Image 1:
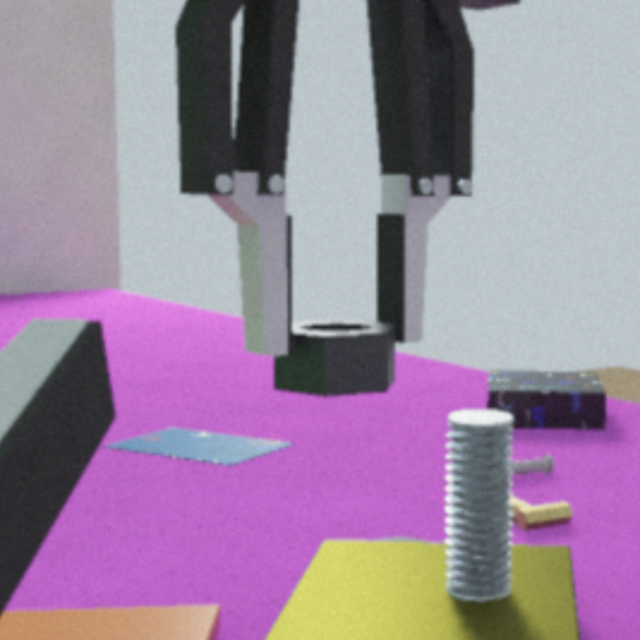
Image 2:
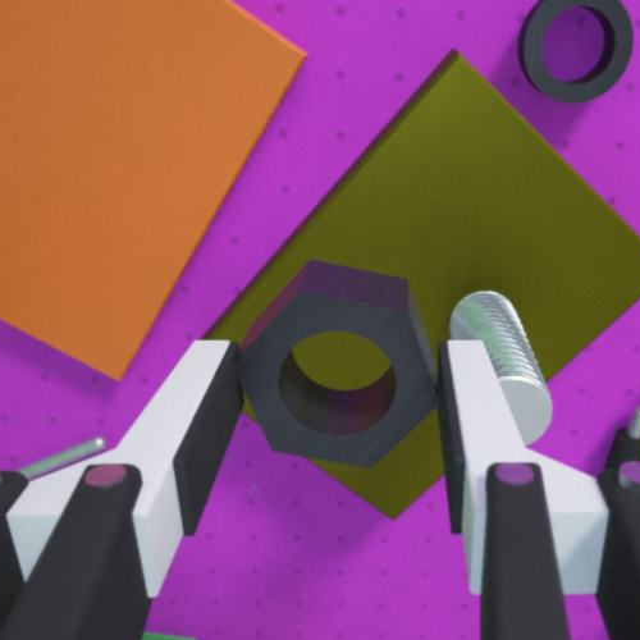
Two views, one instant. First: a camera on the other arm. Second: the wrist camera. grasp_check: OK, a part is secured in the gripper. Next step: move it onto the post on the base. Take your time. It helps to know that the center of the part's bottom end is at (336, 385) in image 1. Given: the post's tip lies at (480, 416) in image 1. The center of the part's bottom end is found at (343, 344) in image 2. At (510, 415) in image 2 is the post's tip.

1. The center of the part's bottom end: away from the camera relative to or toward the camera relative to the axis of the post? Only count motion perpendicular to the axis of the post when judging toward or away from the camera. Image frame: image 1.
toward

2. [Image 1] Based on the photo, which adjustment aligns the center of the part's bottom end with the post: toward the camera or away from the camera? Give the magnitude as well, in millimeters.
3 mm away

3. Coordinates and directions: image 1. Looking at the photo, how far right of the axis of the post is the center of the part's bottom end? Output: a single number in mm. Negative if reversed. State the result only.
-42

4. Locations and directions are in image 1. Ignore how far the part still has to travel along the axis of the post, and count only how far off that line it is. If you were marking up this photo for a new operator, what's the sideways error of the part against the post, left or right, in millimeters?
Left, 42 mm

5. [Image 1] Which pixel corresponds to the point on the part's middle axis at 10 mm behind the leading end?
(336, 351)

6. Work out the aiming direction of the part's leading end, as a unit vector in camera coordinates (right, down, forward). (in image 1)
[-0.01, 0.99, 0.12]

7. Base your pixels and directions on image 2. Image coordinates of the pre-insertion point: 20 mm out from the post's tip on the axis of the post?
(525, 466)

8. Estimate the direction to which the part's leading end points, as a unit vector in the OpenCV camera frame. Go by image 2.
[-0.02, -0.42, 0.91]

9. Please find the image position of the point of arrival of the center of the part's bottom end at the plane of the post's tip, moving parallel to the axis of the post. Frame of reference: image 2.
(346, 324)

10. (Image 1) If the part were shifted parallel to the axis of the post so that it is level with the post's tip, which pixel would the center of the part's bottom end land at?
(336, 419)
